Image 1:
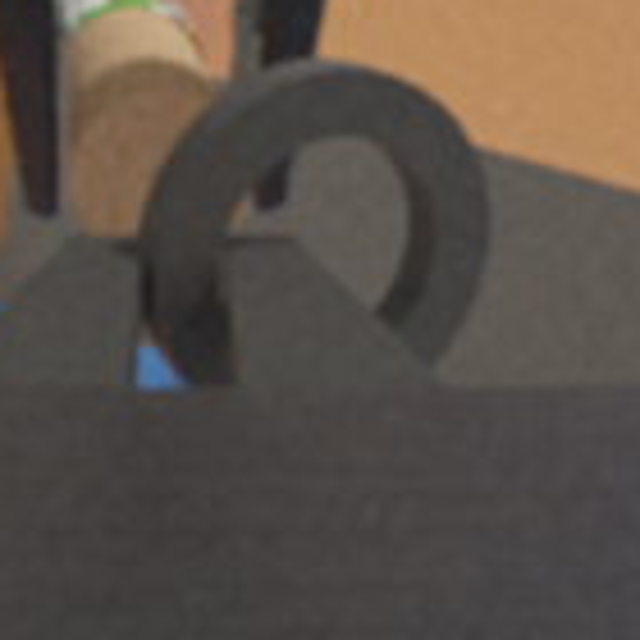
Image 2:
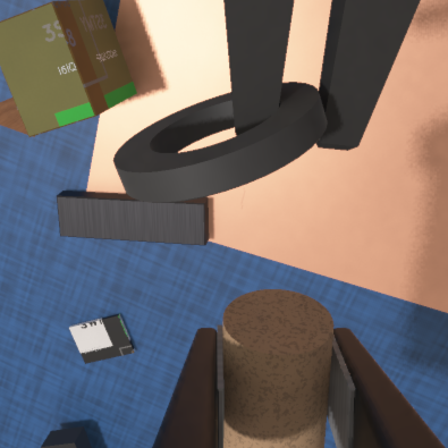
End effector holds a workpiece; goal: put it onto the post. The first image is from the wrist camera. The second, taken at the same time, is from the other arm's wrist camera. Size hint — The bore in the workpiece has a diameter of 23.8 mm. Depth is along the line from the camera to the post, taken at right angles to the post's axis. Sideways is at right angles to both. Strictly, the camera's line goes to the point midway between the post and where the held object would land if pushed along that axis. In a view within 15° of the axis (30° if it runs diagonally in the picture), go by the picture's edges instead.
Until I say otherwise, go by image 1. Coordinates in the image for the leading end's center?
(305, 241)
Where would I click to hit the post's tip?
(161, 178)
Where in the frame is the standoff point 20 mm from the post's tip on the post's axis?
(177, 228)
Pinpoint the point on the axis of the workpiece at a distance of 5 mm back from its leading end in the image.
(330, 256)
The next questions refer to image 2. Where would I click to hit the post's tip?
(277, 319)
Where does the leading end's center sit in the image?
(224, 150)
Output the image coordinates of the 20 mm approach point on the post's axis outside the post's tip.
(281, 229)
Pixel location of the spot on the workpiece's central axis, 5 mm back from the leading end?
(215, 124)
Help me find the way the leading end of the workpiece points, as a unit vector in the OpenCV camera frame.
[0.32, 0.90, 0.30]
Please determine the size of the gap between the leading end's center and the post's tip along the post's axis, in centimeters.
3.7
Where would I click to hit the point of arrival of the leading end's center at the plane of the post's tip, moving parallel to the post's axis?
(223, 330)
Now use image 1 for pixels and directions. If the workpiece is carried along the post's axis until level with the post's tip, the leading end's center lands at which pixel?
(252, 145)
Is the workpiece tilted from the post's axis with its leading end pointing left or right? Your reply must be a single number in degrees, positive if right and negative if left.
-17
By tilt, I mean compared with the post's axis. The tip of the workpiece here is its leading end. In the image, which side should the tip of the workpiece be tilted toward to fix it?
Right
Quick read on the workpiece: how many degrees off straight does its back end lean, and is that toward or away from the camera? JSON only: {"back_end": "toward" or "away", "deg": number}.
{"back_end": "away", "deg": 7}
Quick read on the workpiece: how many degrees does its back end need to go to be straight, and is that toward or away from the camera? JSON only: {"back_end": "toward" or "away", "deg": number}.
{"back_end": "toward", "deg": 7}
